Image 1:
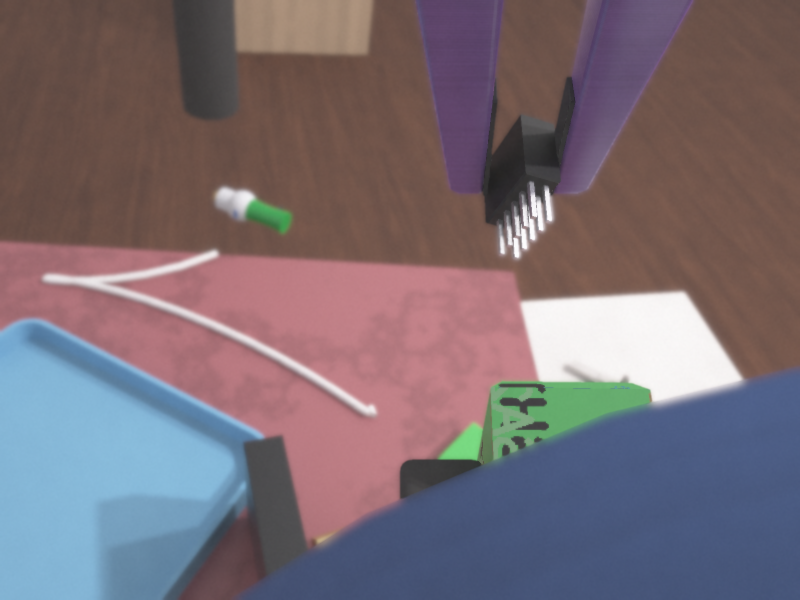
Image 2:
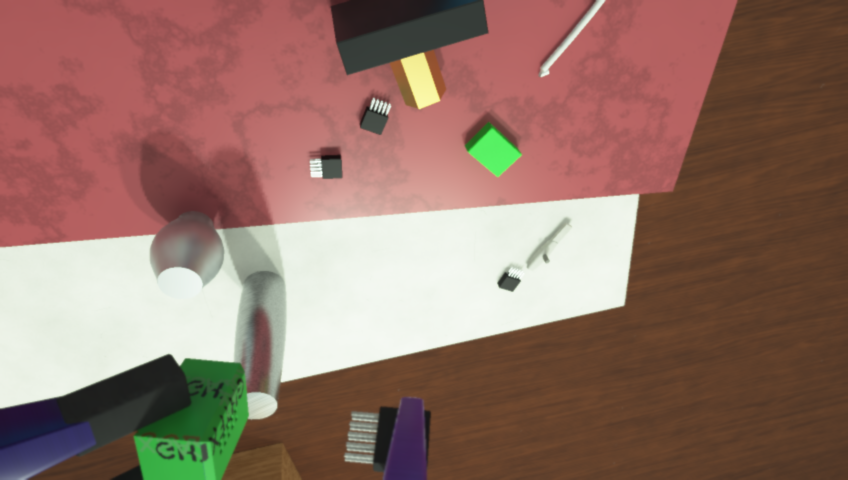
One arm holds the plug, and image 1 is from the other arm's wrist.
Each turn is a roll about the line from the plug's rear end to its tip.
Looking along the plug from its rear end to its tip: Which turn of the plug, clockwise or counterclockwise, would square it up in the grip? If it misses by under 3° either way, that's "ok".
Clockwise
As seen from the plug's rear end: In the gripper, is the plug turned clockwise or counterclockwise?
Counterclockwise
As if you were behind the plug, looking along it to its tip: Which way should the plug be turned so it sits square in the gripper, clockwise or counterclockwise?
Clockwise
